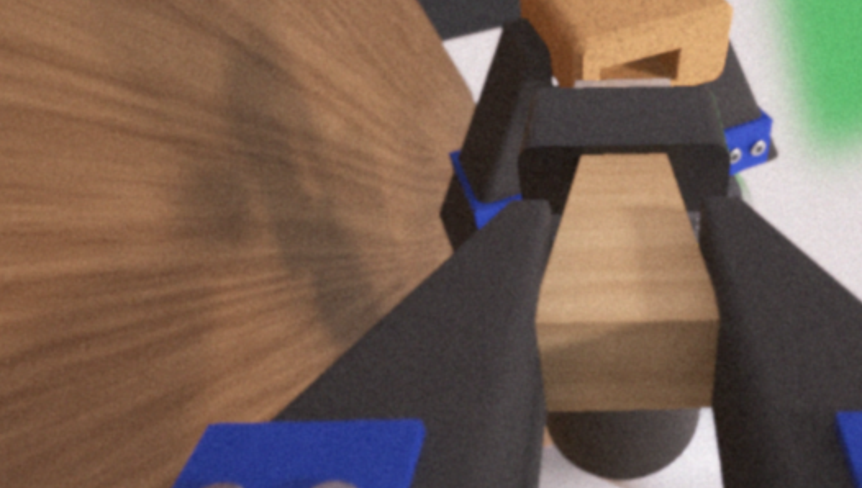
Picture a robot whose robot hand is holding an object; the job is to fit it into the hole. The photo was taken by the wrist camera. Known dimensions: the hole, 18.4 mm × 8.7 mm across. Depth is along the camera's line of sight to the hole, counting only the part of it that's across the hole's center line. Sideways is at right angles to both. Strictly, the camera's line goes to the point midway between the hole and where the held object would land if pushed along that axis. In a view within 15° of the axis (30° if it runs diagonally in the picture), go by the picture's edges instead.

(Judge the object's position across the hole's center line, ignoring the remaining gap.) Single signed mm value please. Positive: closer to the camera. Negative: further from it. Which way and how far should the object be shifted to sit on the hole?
-8

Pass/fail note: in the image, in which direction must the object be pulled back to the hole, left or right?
Right

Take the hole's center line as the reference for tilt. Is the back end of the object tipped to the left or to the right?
left

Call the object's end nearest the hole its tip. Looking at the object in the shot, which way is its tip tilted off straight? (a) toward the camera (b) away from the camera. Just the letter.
b
